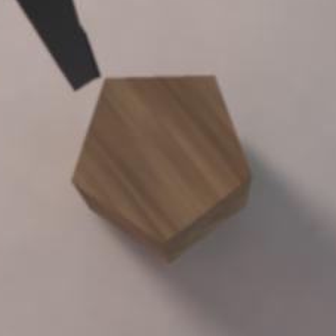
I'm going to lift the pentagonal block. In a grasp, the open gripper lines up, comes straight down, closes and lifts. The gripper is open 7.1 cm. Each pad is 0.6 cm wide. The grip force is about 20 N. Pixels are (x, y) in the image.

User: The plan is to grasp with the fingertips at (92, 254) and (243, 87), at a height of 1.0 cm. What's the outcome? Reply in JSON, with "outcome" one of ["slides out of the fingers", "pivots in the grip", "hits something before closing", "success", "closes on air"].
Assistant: {"outcome": "success"}
